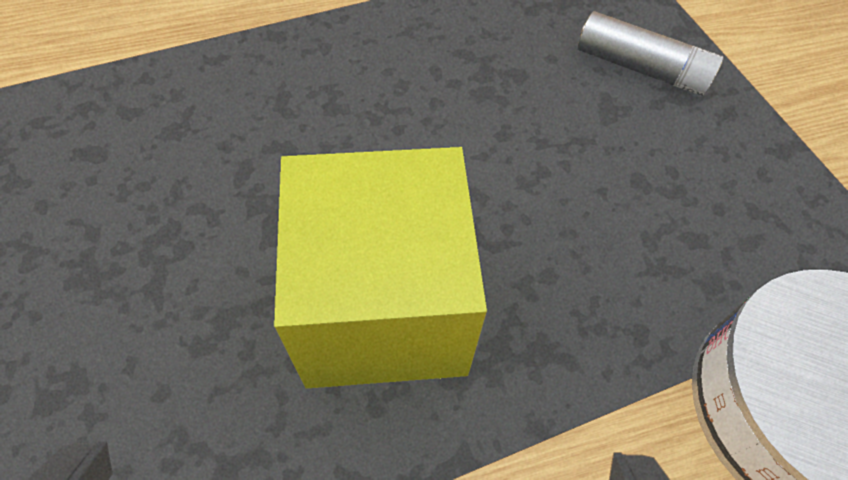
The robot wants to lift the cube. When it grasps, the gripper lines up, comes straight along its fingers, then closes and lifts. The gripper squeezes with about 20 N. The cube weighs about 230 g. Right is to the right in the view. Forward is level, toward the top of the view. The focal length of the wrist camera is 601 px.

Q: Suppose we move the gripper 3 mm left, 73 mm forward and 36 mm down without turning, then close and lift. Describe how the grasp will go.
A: It's held firmly, and lifts cleanly.

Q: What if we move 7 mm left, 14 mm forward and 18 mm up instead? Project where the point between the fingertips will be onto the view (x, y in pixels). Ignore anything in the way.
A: [323, 370]

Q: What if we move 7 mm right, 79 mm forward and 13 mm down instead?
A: [403, 190]

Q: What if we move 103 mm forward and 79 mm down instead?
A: [387, 234]

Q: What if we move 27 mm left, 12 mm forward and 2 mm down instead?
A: [242, 404]

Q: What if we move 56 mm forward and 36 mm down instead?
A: [378, 292]
